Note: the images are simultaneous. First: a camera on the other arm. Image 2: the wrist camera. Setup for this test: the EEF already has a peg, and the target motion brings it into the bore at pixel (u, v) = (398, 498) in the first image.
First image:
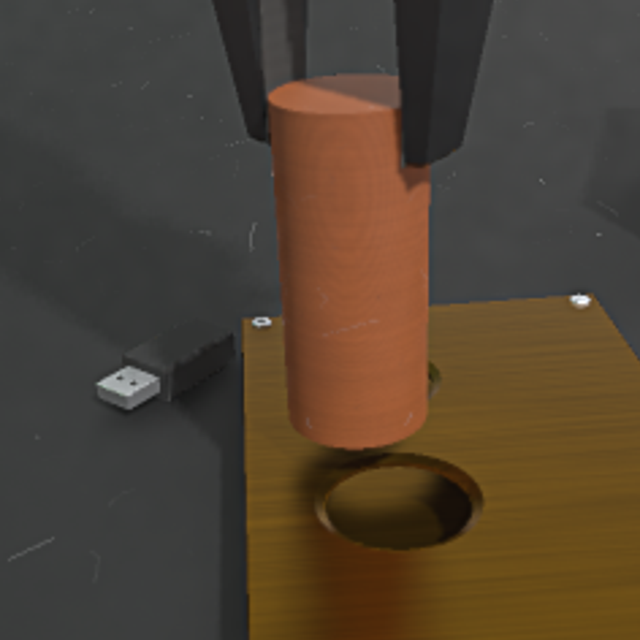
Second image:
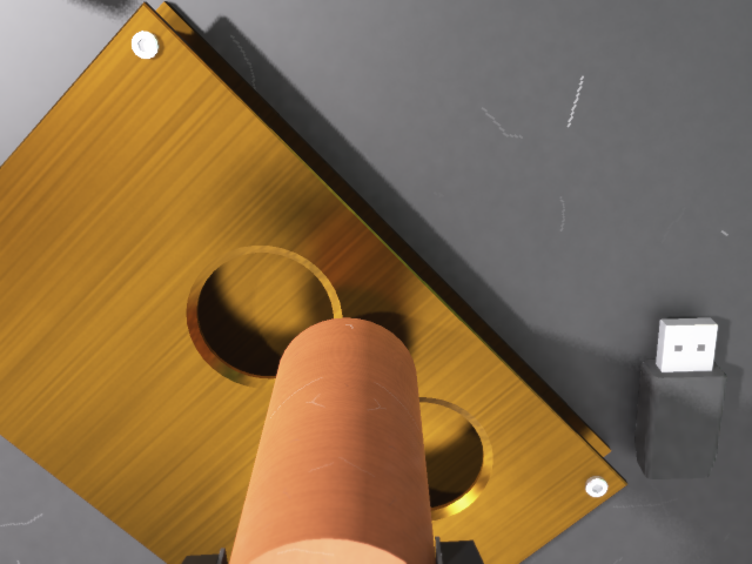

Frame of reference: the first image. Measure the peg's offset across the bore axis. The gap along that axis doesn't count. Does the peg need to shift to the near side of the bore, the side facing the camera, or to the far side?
near
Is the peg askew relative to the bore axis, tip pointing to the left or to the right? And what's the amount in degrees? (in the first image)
0°
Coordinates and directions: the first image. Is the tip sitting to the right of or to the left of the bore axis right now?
left
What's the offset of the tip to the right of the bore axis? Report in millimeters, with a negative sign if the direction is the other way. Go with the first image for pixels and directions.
-8
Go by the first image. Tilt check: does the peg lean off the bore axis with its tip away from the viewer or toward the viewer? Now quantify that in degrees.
1° toward
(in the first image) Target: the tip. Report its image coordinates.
(357, 411)
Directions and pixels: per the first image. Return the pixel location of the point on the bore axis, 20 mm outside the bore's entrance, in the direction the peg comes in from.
(398, 414)
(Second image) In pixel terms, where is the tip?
(347, 381)
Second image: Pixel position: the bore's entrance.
(264, 319)
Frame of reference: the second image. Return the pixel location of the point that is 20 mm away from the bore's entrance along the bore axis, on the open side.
(249, 360)
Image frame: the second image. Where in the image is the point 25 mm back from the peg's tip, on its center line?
(342, 447)
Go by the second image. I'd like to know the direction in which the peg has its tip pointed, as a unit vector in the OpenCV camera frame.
[0.00, -0.36, 0.93]
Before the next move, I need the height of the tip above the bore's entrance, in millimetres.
9
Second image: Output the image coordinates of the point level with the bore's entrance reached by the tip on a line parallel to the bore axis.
(349, 362)
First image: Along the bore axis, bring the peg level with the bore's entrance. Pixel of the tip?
(358, 447)
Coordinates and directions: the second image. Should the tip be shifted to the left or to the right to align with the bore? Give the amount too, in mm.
20 mm left
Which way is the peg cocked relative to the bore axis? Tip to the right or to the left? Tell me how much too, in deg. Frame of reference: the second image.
1° left
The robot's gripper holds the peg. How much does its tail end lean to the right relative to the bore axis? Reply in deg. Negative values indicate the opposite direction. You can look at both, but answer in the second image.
+1
